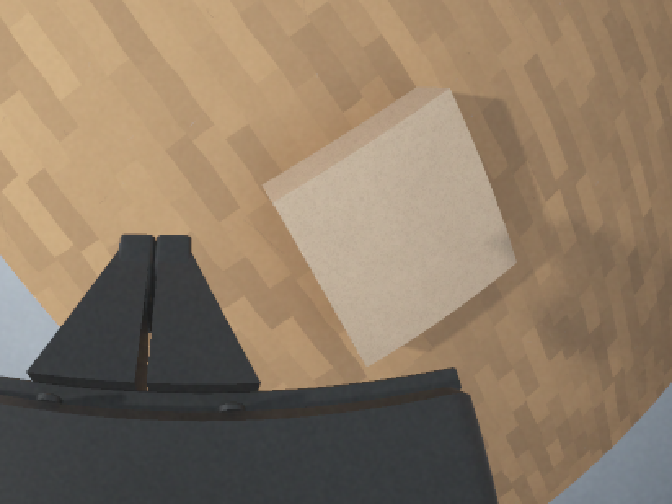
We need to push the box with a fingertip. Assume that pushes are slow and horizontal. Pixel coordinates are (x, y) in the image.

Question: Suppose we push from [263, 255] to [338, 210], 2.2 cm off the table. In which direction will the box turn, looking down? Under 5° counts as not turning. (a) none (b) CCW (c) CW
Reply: c
